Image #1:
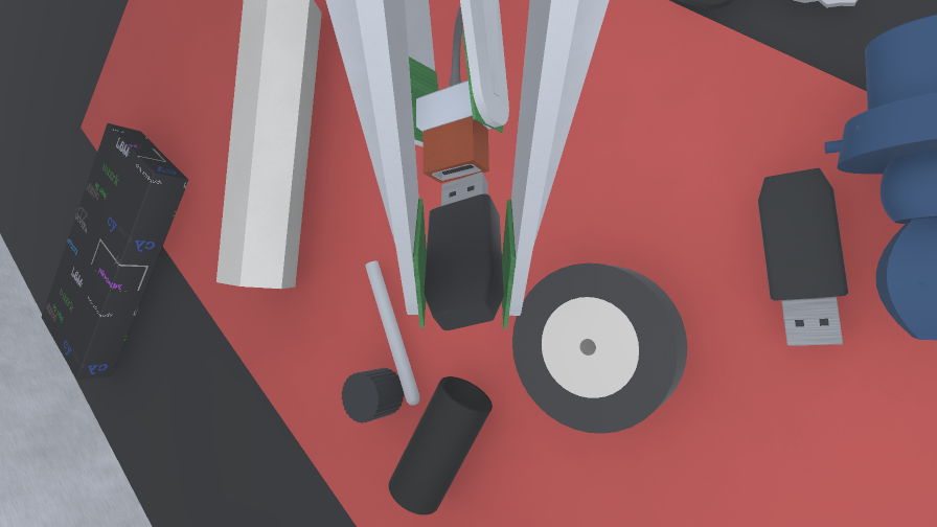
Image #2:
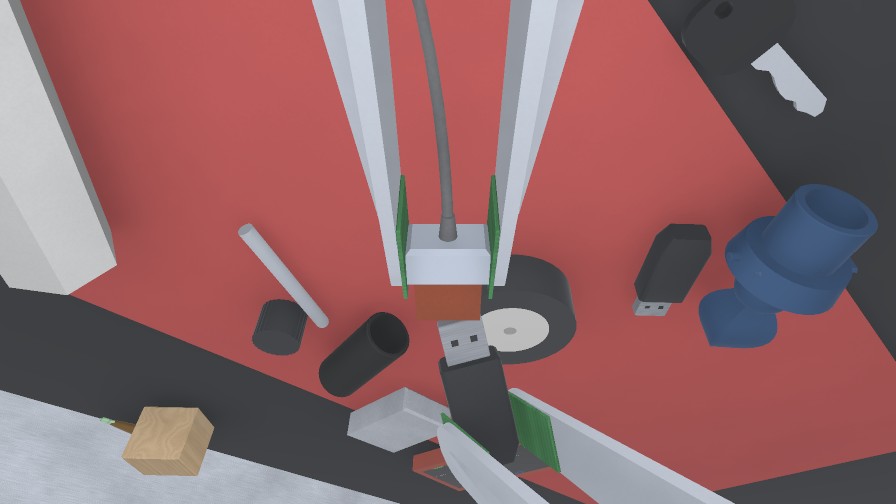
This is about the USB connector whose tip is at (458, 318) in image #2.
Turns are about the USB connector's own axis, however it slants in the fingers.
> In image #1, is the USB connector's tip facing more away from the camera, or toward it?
Away
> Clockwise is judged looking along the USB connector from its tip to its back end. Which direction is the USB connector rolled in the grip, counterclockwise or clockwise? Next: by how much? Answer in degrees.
Clockwise, 23°
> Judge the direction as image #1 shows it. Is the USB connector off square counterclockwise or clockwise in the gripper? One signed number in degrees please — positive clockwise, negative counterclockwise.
-23
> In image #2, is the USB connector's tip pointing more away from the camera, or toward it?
Toward
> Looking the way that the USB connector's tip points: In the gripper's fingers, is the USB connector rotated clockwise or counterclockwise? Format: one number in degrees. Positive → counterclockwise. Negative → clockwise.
23
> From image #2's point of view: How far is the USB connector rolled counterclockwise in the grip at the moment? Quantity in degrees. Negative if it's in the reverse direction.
-23
